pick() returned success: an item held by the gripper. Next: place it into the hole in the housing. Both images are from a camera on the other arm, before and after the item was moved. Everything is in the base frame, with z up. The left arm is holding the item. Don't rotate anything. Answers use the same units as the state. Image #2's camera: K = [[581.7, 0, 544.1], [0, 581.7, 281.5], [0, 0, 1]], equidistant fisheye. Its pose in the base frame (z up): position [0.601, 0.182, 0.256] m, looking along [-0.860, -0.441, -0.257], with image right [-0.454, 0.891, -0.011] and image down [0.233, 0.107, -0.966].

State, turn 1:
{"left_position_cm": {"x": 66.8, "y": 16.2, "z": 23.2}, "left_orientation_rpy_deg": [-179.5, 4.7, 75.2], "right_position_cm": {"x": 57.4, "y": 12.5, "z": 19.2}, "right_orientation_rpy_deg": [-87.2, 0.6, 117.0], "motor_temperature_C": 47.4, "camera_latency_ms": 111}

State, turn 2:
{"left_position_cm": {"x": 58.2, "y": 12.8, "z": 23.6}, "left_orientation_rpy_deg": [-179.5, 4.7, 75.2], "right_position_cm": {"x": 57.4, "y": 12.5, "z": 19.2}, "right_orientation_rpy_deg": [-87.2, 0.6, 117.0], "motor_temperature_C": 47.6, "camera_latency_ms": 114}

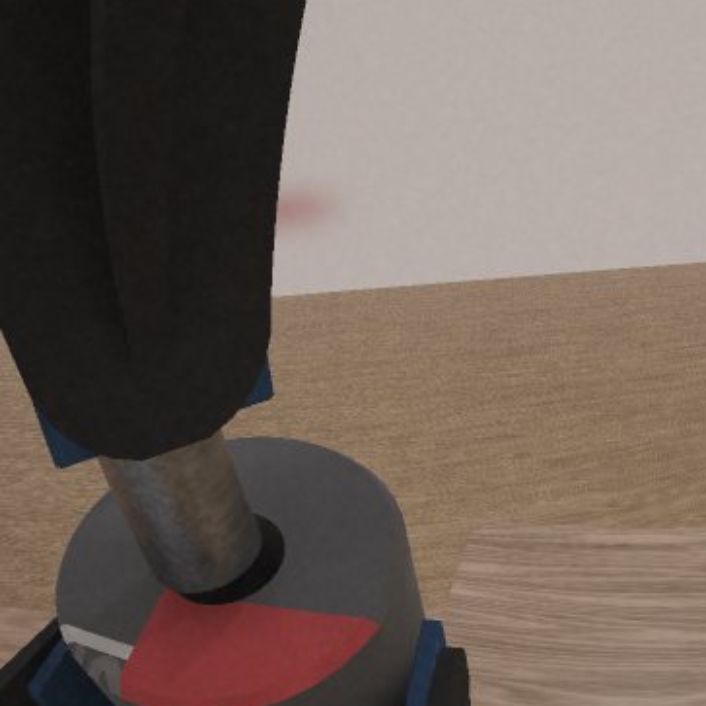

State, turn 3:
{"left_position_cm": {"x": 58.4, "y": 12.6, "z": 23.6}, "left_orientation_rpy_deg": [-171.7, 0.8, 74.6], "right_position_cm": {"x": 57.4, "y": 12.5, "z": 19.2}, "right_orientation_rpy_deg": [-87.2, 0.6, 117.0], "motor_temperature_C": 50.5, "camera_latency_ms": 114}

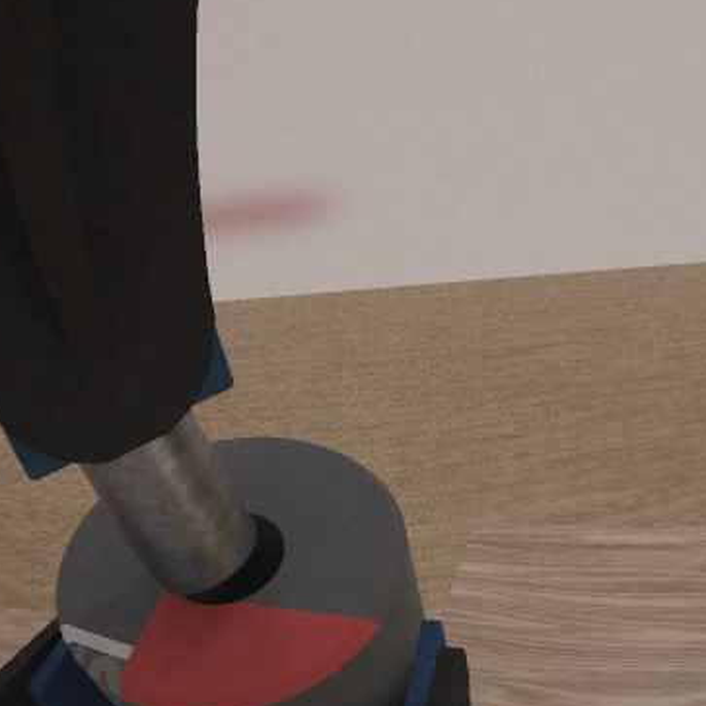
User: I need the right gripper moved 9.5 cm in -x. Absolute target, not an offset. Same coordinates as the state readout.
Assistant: {"x": 47.9, "y": 12.5, "z": 19.2}

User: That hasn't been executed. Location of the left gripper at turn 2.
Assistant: {"x": 58.2, "y": 12.8, "z": 23.6}

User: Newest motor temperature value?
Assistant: 50.5 C
